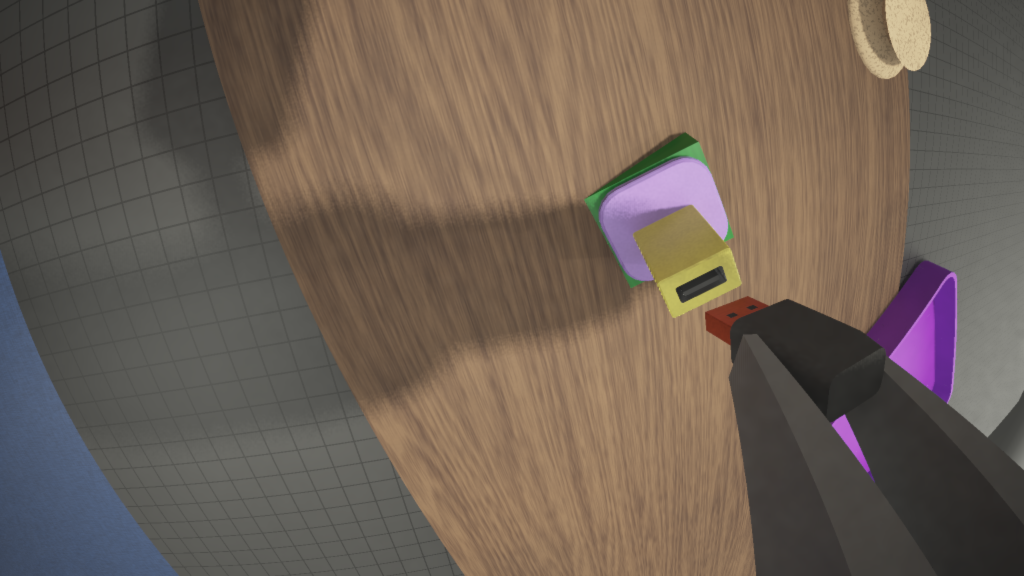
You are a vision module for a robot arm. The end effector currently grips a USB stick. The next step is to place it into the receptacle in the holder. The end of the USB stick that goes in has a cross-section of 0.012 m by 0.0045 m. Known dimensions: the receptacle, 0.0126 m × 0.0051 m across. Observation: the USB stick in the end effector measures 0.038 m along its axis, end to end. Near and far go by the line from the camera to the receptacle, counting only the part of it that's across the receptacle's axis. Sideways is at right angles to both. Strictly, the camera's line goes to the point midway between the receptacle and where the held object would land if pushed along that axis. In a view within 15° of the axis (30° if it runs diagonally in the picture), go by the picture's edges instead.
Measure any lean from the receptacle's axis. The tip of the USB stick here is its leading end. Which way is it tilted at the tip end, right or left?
left
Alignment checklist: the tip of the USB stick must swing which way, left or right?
right
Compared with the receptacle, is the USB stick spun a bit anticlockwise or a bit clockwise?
clockwise
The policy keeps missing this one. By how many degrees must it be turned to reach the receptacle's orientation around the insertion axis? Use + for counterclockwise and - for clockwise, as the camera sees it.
18°
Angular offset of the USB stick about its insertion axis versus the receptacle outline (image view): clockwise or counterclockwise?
clockwise
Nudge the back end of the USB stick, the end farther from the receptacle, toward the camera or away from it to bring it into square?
Away from it
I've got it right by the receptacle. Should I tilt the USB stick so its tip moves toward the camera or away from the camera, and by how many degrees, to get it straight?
Tip toward the camera, 5°
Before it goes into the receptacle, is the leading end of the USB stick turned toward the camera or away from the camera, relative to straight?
away
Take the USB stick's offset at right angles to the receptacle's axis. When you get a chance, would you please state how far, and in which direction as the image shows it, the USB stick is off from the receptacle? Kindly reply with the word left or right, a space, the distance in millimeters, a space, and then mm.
right 1.5 mm
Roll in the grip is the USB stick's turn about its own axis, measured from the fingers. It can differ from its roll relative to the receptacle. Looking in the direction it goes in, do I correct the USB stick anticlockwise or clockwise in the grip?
clockwise
